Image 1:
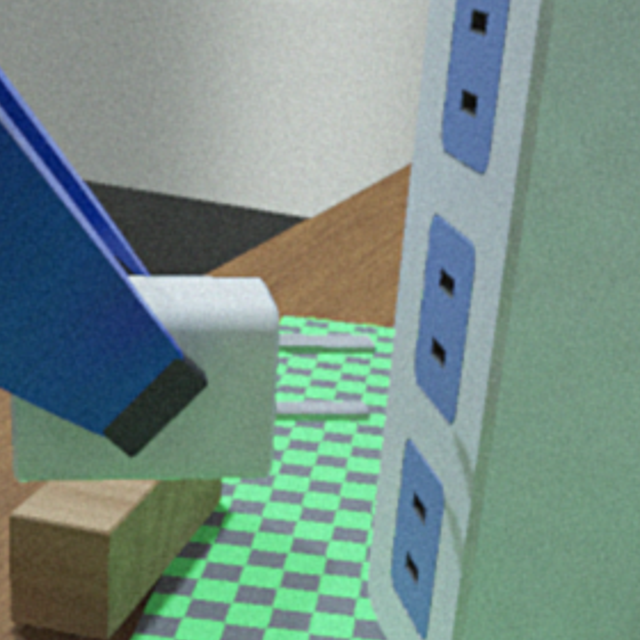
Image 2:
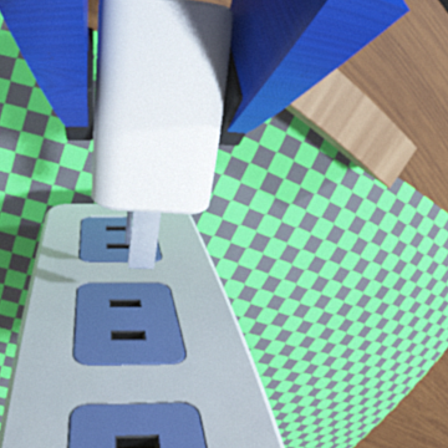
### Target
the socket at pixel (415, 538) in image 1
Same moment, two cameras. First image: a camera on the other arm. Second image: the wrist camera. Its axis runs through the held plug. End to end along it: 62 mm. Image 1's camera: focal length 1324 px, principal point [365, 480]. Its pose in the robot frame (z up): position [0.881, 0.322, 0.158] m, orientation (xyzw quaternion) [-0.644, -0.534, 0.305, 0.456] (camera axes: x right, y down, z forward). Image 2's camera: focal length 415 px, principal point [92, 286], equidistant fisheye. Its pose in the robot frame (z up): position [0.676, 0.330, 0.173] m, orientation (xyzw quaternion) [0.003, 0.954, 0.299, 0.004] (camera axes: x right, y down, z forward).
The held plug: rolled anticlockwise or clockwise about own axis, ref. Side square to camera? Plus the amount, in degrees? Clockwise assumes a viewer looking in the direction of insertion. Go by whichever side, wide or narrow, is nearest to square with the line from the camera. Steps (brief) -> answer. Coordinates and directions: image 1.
Across its leading end, its midline runs from [367, 414] to [373, 340]
Square to the camera, that would run from [370, 417] to [370, 338]
So it's rolled about 20° clockwise
Final answer: 20 degrees clockwise

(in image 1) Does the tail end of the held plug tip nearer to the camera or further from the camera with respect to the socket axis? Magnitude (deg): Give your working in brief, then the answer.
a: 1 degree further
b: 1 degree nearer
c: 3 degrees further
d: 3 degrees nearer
Leading end at [370, 378]
20 mm back along its center line: [260, 377]
If it were straight, that would be at [261, 377]
The difference has a component of 1.1 px further from the camera
At about 1.11 px/mm, that's 1.1 / 1.11 = 1.0 mm
Its tail end leans asin(1.0 / 20) = 3° that way, so its leading end points nearer to the camera
Final answer: c

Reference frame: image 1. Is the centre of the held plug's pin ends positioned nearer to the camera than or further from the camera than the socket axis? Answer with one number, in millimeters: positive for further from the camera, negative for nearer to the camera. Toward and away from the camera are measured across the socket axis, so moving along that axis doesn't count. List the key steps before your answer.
Image 1: leading end at [370, 378], socket at [415, 538]
Image 2: leading end at [138, 255], socket at [118, 236]
Let g be the gap along the axis, d the offset away from image 1's camera, and s the offset downward in image 1
s ≈ -29.7 mm
In image 1 it looks 7.2 mm out along the axis: 0.95 g + 0.3 d + 0.02 s = 7.2
In image 2 it looks 5.3 mm across the axis (right is positive): 0.89 d - 0.46 s = 5.3
Solving: g = 11.2 mm, d = -9.4 mm
Final answer: -9.4
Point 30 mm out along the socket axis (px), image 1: [259, 542]
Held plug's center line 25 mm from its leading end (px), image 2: [147, 162]
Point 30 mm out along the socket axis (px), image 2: [120, 151]
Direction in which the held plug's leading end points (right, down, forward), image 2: [-0.04, 0.83, 0.55]
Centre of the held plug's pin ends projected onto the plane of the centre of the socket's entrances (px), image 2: [136, 289]
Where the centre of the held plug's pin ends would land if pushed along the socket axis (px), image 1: [429, 378]
